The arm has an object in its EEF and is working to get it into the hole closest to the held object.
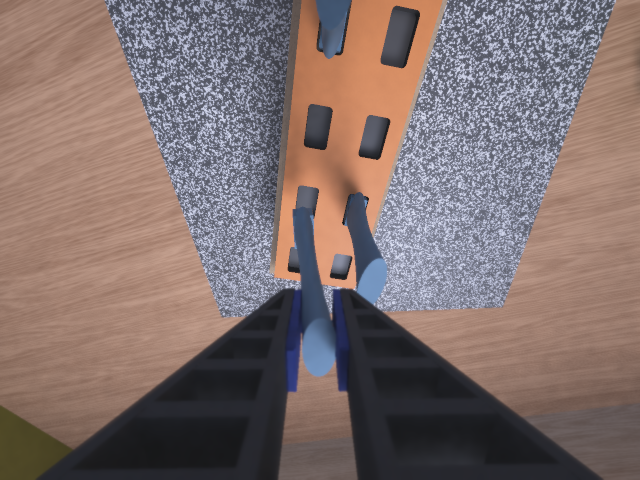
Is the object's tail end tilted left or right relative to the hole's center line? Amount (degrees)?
Right, 8°
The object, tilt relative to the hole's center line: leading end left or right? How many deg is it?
Left, 8°
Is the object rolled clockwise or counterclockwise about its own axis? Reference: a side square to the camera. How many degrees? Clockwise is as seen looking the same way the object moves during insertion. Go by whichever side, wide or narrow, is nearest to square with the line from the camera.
Clockwise, 5°
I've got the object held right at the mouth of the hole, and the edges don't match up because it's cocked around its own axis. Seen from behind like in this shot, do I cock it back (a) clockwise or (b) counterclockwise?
a
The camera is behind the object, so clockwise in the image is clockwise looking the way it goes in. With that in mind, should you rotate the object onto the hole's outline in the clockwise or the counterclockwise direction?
Rotate it in the clockwise direction.
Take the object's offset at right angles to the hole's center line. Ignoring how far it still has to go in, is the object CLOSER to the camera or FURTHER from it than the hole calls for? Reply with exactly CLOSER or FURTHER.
FURTHER
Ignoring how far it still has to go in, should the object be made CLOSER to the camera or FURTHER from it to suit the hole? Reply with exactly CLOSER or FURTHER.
CLOSER
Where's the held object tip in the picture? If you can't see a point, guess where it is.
(302, 224)
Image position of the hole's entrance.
(306, 203)
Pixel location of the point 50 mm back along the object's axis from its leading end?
(311, 292)
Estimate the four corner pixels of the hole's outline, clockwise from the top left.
(298, 184), (319, 188), (314, 220), (294, 217)
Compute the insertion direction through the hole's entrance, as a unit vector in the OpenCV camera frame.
[0.03, -0.50, 0.86]
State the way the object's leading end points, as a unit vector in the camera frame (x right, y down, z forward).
[-0.12, -0.51, 0.85]
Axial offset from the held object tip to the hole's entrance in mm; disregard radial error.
24 mm
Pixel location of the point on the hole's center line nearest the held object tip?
(302, 221)
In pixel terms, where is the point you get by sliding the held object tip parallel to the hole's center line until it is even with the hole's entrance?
(306, 205)
